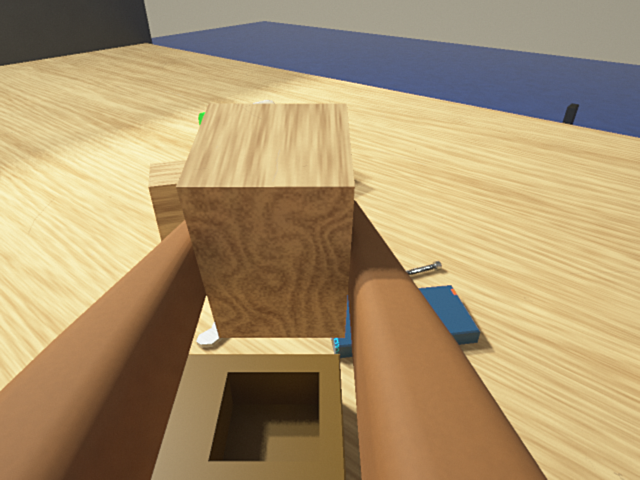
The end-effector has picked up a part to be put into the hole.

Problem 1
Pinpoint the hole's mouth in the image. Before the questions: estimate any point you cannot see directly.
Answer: (269, 412)
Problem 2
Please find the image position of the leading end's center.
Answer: (285, 289)
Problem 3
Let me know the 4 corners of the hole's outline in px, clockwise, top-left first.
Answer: (227, 371), (319, 371), (319, 461), (207, 461)
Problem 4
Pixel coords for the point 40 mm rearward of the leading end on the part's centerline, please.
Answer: (272, 144)
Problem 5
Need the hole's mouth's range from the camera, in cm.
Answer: 13.3 cm
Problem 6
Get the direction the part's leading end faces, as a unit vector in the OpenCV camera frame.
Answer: [0.00, 0.72, 0.69]
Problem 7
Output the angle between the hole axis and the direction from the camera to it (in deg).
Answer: 35°
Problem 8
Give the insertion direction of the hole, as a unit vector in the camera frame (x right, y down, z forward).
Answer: [0.00, 0.83, 0.55]
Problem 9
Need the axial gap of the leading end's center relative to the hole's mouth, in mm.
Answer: 39.9 mm
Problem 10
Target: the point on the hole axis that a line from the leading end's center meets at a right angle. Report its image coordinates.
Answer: (258, 305)
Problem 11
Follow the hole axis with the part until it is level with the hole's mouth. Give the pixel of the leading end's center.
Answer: (291, 394)
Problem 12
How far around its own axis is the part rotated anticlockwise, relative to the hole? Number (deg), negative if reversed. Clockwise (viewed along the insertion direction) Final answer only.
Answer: 0
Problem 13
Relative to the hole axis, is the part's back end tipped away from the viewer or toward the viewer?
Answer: toward
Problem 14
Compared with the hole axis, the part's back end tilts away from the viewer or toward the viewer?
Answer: toward
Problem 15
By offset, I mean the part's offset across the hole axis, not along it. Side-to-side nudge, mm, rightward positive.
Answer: -6.7 mm
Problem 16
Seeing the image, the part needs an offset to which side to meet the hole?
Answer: The left
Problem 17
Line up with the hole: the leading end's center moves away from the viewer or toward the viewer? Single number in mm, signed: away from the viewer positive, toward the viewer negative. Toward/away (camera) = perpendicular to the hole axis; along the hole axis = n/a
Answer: -5.0
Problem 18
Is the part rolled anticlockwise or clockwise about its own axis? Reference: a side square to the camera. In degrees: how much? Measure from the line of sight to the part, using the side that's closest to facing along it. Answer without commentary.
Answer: clockwise, 7°
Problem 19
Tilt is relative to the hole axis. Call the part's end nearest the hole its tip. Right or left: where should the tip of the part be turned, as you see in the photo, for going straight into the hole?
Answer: left
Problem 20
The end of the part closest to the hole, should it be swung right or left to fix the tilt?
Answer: It should be swung left.
